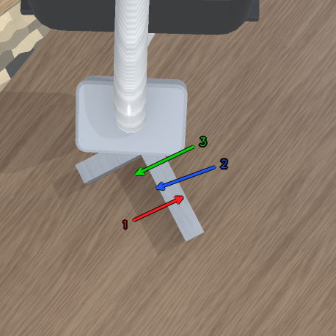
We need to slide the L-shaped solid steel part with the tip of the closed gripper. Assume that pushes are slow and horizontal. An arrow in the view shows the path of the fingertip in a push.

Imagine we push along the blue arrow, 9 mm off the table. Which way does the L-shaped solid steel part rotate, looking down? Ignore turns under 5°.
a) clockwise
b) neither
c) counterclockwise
a
